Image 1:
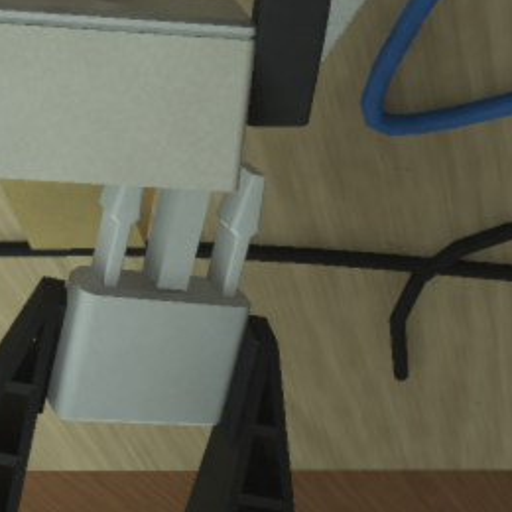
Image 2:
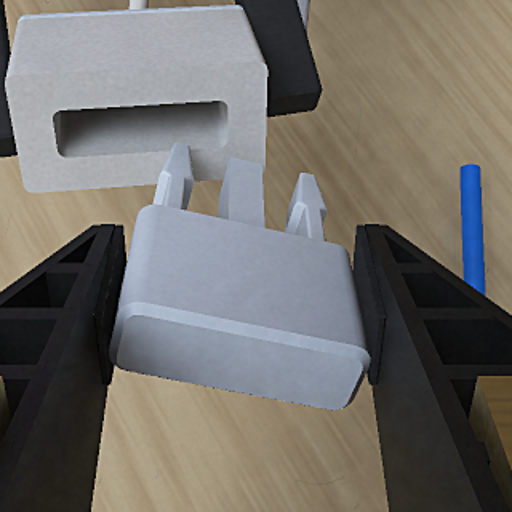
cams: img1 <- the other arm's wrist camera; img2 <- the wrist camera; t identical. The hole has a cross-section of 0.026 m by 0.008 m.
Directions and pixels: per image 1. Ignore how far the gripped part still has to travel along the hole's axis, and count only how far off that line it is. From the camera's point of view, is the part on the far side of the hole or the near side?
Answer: The far side

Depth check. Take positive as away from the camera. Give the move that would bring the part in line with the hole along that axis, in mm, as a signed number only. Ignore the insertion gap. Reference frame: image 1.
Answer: -10.3

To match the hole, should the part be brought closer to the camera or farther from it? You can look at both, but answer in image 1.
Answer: Closer

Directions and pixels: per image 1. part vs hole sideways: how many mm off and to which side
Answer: 13.6 mm, right

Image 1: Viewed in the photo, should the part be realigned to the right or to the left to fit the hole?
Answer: Left

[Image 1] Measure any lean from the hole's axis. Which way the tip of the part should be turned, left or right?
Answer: It should be turned to the left.

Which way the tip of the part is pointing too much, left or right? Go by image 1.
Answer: It points too much to the right.

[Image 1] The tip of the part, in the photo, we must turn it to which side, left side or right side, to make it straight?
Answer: left

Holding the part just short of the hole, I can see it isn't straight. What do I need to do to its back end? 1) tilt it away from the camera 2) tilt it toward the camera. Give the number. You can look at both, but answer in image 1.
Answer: 1

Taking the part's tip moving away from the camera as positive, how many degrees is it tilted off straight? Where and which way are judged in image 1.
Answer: 4°
